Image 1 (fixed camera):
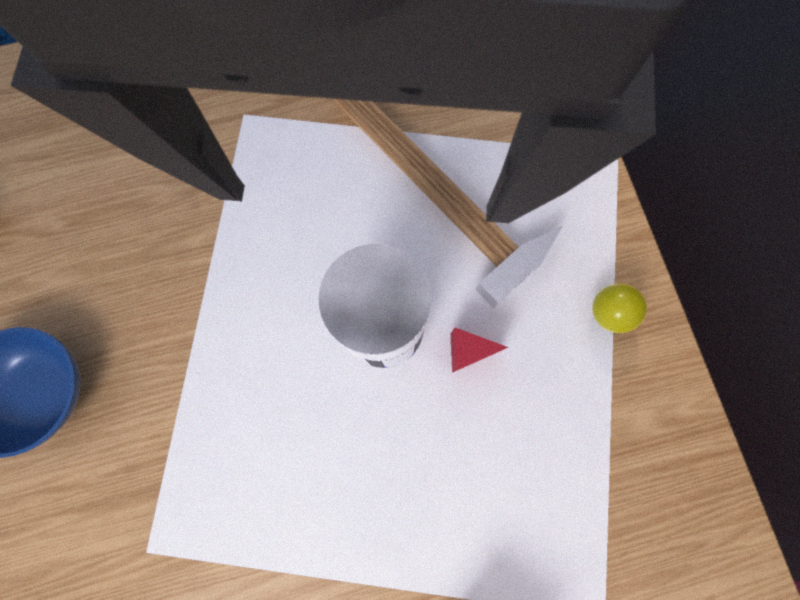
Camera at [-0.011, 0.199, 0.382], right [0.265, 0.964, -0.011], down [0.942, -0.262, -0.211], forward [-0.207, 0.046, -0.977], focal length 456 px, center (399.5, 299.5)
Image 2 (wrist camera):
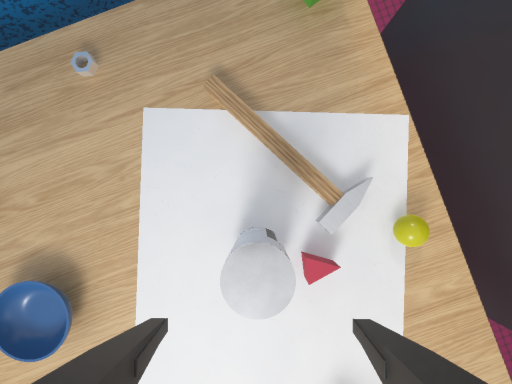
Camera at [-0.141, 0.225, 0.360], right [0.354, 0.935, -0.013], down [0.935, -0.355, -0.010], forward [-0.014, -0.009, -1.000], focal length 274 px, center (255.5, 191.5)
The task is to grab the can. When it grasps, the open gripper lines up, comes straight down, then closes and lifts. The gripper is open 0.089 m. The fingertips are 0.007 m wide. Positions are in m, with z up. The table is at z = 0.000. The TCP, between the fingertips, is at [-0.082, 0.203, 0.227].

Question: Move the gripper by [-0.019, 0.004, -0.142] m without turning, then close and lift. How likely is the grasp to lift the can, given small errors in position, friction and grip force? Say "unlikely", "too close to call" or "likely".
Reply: unlikely
